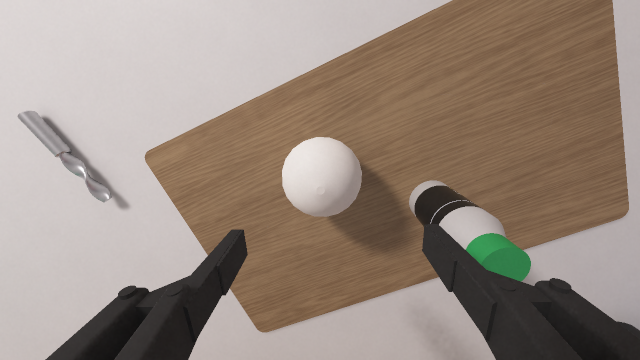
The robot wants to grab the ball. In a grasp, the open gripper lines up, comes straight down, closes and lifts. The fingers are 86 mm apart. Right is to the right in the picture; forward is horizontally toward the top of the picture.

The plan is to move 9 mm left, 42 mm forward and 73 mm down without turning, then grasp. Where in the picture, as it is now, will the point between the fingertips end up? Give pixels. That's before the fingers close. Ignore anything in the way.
[319, 135]

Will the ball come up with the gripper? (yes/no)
no

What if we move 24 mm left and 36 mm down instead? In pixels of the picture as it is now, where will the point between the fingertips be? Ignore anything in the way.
[294, 208]

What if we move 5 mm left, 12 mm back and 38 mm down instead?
[324, 224]
